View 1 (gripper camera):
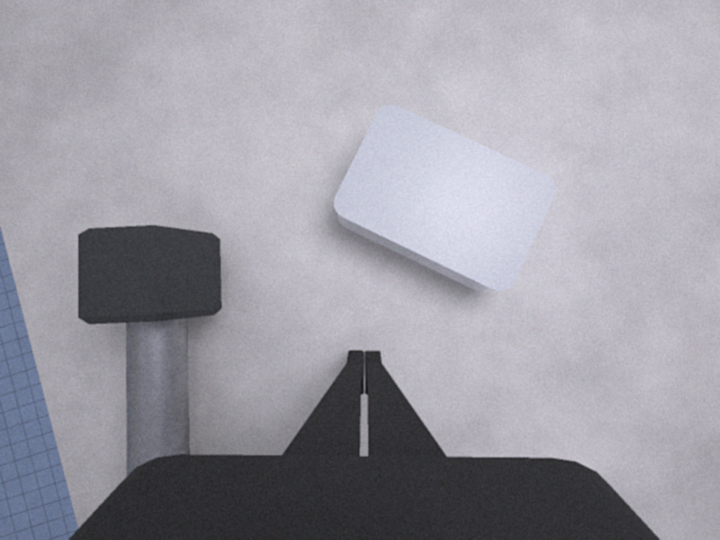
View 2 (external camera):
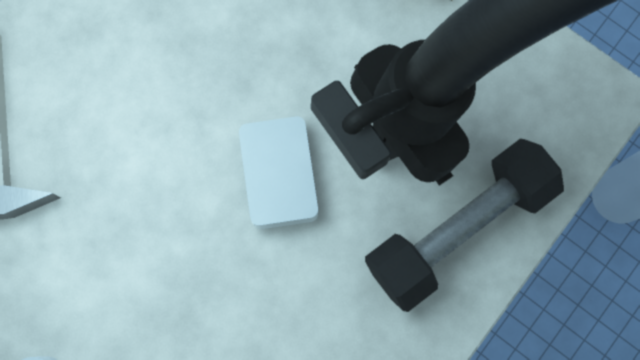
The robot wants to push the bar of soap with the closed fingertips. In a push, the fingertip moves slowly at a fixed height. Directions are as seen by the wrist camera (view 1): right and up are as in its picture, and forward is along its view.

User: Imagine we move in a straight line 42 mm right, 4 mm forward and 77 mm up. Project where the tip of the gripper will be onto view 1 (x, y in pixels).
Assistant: (444, 207)

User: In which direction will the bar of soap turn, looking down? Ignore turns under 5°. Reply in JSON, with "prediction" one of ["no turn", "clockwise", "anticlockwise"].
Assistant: {"prediction": "anticlockwise"}
